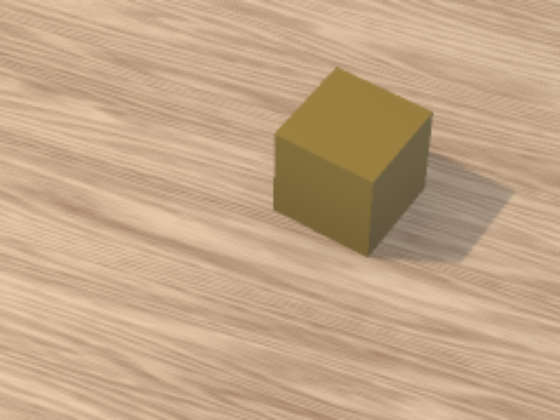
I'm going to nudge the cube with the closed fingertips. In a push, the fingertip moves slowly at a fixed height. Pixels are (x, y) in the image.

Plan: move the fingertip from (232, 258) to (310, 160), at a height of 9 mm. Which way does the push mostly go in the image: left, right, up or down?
up

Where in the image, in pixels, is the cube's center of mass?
(352, 161)

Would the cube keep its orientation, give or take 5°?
No.
